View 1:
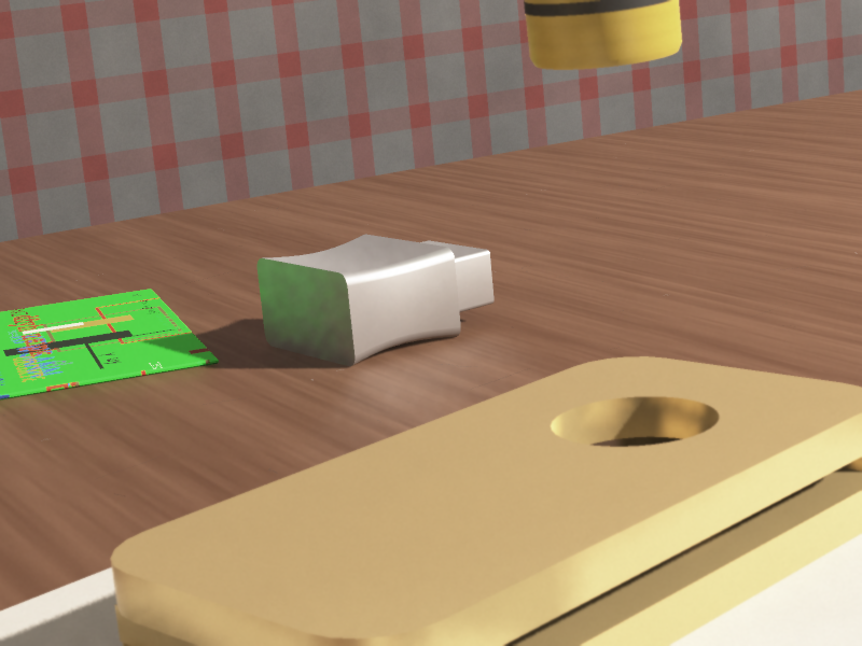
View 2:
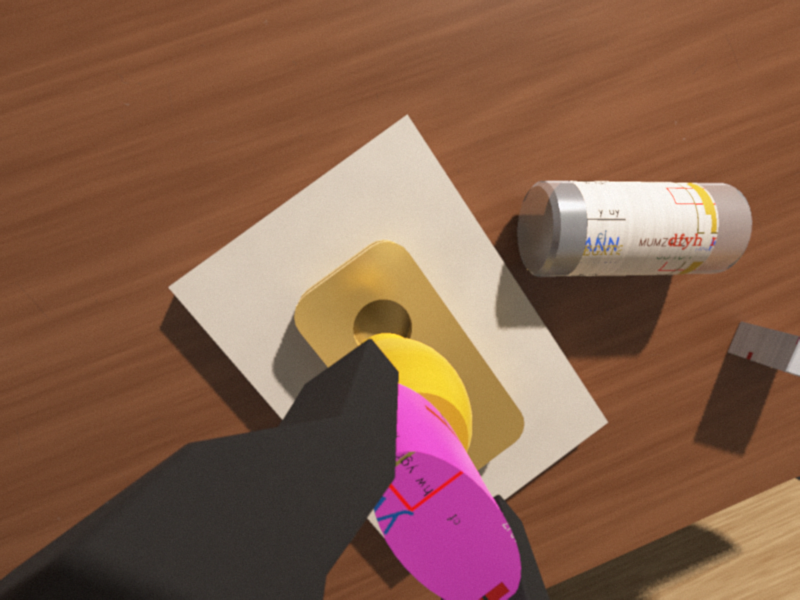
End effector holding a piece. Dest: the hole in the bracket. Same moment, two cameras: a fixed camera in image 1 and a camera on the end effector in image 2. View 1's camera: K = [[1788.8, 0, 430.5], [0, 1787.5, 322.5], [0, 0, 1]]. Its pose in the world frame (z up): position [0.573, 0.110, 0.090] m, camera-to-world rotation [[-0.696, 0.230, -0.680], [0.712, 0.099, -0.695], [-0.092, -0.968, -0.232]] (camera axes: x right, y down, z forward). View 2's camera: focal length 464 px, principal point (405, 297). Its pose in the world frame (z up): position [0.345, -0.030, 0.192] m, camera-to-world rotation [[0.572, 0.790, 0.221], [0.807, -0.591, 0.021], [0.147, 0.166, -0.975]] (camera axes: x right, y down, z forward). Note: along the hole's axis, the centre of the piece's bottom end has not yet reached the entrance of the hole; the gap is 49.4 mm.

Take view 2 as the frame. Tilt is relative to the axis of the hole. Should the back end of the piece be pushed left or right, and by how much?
Left, 1.8°

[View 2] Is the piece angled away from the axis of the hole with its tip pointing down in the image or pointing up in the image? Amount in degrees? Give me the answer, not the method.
1.8° up

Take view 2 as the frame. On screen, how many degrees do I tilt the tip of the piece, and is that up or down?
1.8°, down

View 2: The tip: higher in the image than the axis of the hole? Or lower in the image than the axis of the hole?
Higher

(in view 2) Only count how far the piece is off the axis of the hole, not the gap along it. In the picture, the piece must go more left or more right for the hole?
More right

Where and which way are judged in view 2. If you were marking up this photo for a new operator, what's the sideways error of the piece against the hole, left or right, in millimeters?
Left, 4.5 mm
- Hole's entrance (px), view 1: (634, 420)
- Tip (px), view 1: (606, 57)
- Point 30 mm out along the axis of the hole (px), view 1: (619, 206)
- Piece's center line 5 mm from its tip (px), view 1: (602, 19)
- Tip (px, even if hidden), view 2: (384, 367)
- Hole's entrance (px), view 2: (382, 328)
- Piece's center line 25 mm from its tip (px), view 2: (398, 404)
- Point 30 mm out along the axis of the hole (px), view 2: (392, 349)
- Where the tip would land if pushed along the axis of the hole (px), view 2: (371, 326)
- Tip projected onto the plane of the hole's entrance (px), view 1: (630, 411)
